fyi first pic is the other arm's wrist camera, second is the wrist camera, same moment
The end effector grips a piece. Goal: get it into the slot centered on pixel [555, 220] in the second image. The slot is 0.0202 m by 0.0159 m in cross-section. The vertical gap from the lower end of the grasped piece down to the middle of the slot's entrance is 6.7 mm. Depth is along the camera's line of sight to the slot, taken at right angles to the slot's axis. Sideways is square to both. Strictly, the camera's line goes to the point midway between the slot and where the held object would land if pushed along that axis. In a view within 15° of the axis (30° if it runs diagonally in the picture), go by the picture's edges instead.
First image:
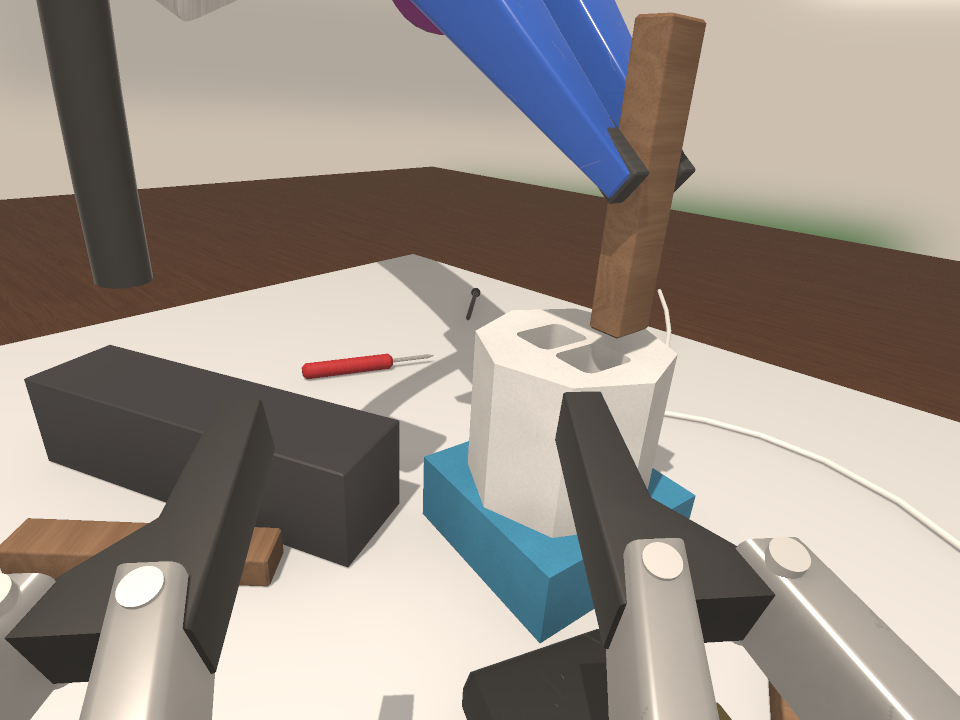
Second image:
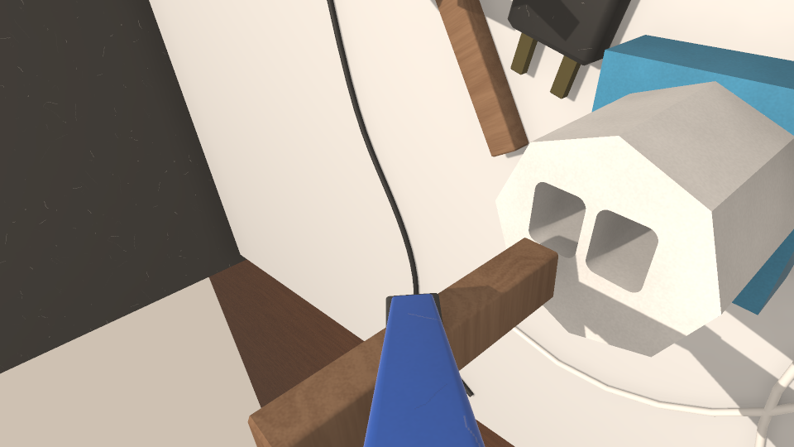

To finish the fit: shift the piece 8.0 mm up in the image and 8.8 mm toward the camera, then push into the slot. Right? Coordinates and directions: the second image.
No. Roll the piece 4 deg clockwise, as seen from its back end. Then make that move, and guide it straight in.
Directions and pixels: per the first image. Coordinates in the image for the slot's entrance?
(593, 357)
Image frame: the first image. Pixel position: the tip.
(618, 328)
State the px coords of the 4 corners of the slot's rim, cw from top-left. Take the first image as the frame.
(551, 354), (597, 342), (635, 360), (588, 375)
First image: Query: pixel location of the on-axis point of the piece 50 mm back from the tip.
(646, 163)
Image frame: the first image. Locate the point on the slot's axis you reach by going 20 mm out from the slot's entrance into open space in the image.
(602, 295)
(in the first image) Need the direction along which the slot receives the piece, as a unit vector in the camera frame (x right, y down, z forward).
[-0.06, 0.91, 0.42]
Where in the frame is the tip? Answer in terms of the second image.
(539, 266)
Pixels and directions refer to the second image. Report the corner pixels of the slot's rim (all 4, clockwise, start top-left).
(536, 178), (588, 201), (573, 262), (527, 237)
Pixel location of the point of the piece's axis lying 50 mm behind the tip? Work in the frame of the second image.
(407, 361)
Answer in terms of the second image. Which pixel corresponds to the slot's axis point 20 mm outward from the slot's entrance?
(509, 250)
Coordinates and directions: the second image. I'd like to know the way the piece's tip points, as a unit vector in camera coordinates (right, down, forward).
[0.76, -0.39, 0.52]
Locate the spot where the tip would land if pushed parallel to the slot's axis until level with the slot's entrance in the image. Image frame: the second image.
(553, 256)
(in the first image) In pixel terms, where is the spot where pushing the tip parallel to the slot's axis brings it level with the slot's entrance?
(615, 347)
